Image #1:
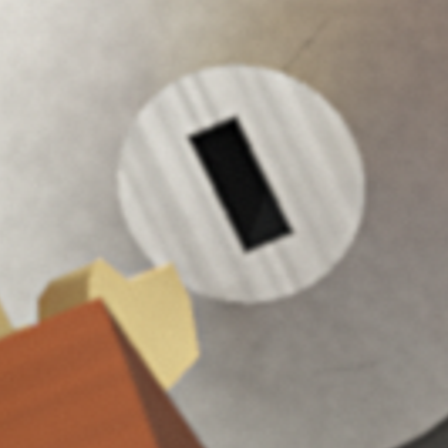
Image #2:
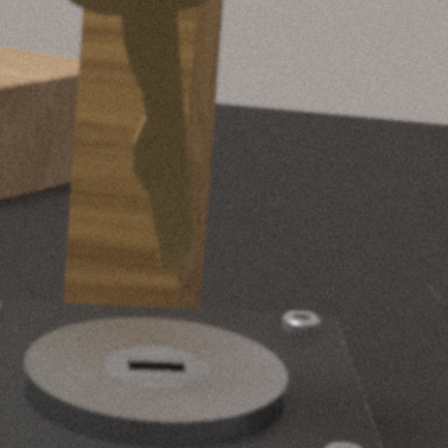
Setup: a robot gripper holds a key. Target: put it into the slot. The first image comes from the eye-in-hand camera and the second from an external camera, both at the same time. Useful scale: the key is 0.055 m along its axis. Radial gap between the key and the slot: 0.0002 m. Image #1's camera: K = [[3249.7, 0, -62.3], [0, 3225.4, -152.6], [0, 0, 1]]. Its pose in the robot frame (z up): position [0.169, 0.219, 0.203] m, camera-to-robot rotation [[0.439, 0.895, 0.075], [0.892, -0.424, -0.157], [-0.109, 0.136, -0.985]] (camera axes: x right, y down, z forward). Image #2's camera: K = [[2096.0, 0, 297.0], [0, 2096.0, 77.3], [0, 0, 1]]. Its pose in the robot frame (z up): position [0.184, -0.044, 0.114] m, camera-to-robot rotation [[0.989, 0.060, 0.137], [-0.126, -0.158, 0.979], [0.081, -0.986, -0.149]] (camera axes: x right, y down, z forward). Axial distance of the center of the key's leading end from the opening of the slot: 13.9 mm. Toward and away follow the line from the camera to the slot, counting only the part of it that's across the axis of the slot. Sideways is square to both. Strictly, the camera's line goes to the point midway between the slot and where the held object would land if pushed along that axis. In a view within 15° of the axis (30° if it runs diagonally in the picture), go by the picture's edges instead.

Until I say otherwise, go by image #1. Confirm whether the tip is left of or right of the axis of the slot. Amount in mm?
left, 1.7 mm

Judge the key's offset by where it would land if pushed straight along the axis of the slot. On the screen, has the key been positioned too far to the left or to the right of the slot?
It has been positioned too far to the left.

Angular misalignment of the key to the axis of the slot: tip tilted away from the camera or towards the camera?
away

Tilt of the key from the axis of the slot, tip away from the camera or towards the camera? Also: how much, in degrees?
away, 7°

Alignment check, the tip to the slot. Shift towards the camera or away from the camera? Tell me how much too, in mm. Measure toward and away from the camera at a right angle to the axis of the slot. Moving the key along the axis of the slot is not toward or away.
towards, 2.0 mm

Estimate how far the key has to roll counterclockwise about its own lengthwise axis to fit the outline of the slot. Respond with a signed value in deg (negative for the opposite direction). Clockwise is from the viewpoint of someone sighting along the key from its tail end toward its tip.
0
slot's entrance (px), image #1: (240, 184)
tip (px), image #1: (156, 290)
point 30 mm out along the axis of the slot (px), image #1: (159, 384)
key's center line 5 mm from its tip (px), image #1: (136, 308)
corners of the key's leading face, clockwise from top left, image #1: (124, 281), (172, 260), (189, 299), (141, 319)
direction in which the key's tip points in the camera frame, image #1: [0.25, -0.04, 0.97]
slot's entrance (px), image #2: (156, 366)
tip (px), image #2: (167, 265)
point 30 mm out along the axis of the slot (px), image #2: (176, 127)
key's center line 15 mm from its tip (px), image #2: (158, 143)
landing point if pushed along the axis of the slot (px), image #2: (158, 375)
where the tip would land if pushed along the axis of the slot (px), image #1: (194, 205)
